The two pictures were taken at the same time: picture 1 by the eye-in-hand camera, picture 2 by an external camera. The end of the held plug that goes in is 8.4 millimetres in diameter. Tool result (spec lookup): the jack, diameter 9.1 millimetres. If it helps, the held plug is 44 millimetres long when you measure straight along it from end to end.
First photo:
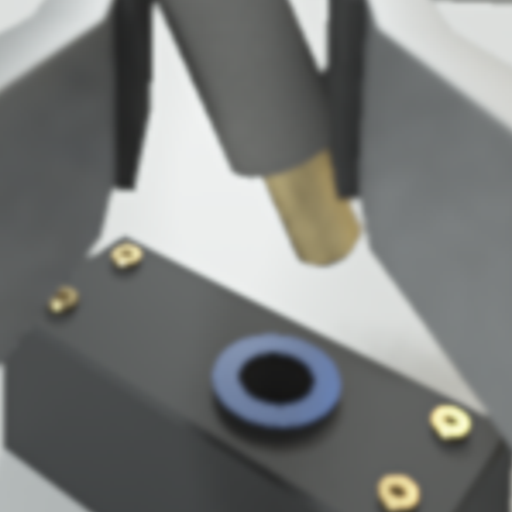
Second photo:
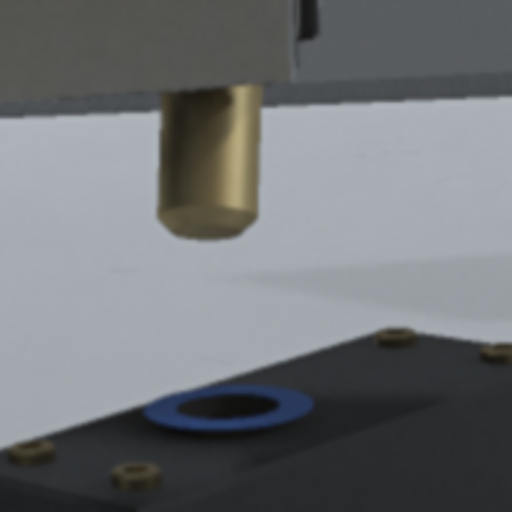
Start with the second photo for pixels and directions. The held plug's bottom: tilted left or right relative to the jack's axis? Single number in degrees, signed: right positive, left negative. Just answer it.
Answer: -4
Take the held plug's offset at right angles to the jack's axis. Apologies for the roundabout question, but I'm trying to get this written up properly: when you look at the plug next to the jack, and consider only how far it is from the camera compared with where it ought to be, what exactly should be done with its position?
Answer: Move it farther from the camera
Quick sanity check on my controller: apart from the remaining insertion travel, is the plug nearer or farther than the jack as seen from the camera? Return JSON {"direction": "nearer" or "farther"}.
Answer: {"direction": "nearer"}
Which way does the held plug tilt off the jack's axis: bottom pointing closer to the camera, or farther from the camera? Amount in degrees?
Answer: closer, 24°
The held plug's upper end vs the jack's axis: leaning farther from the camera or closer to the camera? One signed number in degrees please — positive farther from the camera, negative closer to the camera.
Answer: +24
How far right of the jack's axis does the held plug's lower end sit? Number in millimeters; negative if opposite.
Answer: -1.4
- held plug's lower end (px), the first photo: x=332, y=250
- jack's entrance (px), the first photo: x=276, y=378
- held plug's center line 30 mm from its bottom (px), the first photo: x=229, y=14
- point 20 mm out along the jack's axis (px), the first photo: x=281, y=216
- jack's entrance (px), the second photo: x=227, y=406
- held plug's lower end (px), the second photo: x=206, y=232
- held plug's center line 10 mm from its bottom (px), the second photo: x=210, y=114
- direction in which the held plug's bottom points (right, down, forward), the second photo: [-0.04, 1.00, -0.07]
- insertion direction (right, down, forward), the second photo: [0.08, 0.94, 0.33]
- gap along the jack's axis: 16.5 mm
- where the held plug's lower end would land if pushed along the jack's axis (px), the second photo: x=212, y=424
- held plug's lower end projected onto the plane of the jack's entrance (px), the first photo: x=327, y=384
